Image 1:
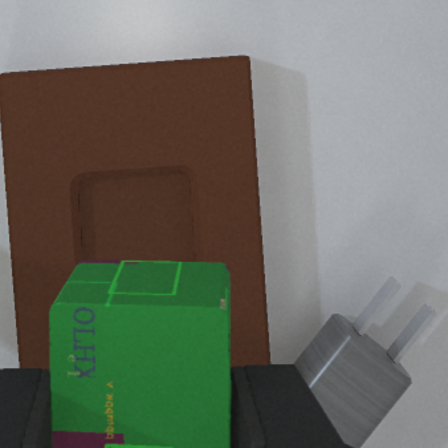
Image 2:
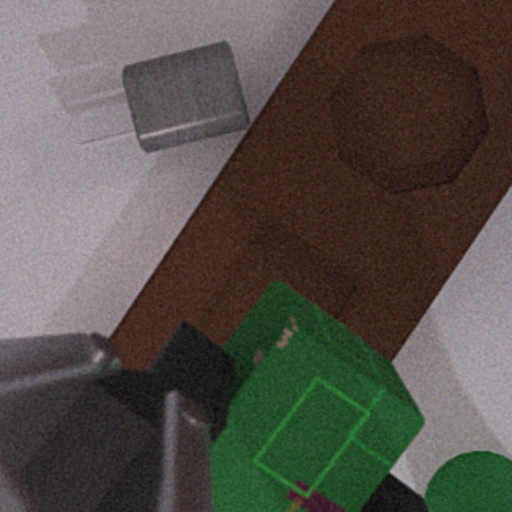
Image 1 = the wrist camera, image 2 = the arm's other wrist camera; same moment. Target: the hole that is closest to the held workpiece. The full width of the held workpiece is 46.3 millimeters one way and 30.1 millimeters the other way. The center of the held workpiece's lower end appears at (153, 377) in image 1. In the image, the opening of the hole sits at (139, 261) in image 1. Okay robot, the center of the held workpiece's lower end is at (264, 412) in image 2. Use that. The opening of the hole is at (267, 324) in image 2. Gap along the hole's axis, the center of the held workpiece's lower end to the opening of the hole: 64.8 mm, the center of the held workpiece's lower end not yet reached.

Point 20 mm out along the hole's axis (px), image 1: (139, 285)
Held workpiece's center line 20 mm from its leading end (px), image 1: (142, 432)
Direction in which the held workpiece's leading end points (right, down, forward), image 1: [0.11, -0.05, 0.99]
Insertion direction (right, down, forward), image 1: [-0.01, -0.03, 1.00]
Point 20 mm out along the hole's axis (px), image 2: (267, 350)
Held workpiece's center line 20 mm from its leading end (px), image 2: (275, 470)
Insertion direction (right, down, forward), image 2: [-0.01, -0.03, 1.00]
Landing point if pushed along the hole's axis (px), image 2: (266, 309)
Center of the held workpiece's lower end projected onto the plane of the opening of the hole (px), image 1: (149, 273)
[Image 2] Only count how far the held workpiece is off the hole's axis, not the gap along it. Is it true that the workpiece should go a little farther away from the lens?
Yes
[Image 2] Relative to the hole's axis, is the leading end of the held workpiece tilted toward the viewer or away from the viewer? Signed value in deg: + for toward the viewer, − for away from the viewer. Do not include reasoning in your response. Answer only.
3.2
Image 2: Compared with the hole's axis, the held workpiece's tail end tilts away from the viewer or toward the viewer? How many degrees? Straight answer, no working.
Away, 3.2 degrees
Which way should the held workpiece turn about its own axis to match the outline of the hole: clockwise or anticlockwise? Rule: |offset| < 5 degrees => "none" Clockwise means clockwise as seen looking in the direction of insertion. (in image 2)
none
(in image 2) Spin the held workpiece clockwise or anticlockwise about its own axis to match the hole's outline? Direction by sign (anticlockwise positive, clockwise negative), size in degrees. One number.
3.5
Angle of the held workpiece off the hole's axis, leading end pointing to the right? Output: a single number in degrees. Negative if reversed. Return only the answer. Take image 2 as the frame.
-6.1
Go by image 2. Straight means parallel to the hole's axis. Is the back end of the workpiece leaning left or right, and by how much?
Right, 6.1°
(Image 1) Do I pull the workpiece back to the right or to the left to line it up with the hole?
left
